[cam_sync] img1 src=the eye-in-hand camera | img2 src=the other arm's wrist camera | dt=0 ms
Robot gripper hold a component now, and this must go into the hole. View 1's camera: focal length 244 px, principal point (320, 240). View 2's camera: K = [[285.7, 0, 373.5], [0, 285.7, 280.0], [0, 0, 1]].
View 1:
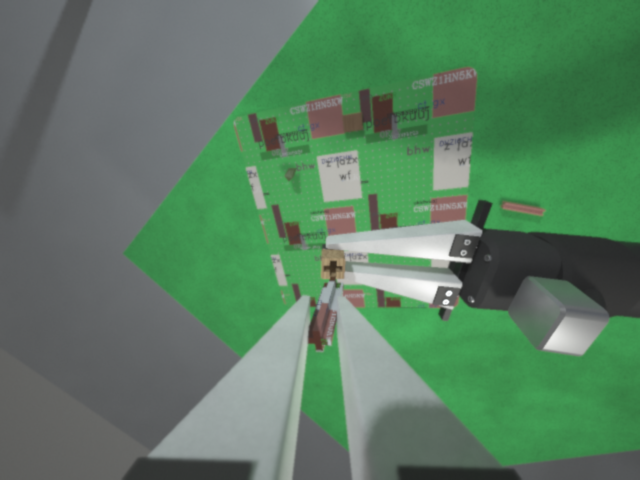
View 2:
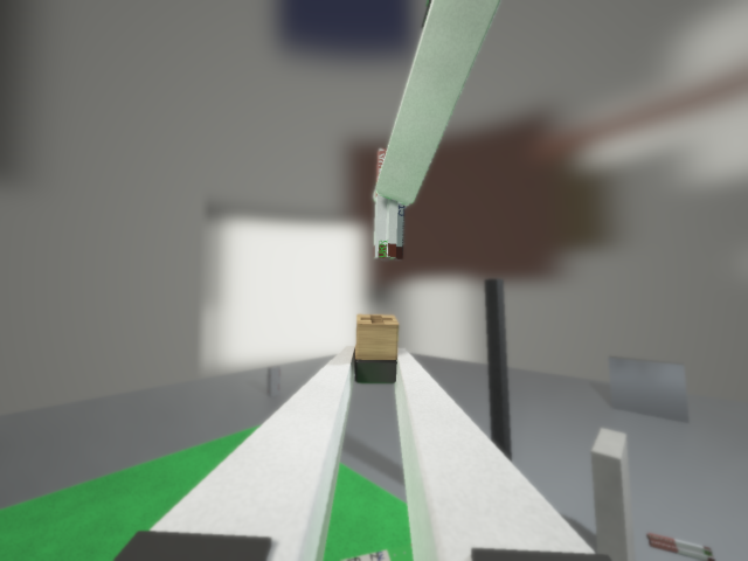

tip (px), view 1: (334, 285)
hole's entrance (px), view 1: (333, 268)
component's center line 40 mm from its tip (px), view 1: (319, 334)
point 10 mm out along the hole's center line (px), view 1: (333, 276)
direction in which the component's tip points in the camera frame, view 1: [0.21, -0.38, 0.90]
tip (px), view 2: (387, 259)
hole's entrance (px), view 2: (376, 319)
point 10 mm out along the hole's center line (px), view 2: (377, 294)
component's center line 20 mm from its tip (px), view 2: (389, 209)
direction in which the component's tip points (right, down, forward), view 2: [-0.04, 1.00, -0.08]
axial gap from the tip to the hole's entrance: 2.43 cm
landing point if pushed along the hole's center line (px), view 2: (385, 319)
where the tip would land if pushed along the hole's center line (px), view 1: (332, 264)

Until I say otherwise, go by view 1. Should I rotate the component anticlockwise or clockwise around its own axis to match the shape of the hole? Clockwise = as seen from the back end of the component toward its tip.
clockwise

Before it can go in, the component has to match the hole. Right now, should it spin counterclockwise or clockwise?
clockwise

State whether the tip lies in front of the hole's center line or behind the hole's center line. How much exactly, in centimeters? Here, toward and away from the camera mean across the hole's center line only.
in front, 0.34 cm

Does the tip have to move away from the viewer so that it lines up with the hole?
yes

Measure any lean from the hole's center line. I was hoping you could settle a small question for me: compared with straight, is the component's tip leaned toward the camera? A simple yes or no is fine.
No

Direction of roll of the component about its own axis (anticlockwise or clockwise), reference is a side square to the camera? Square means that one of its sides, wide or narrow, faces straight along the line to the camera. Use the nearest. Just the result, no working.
anticlockwise

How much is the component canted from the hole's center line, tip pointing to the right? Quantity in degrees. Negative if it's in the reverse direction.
+11

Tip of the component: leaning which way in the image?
Right

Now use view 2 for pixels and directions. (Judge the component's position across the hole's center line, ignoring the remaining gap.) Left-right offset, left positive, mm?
-3.4 mm

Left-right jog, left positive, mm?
3.4 mm
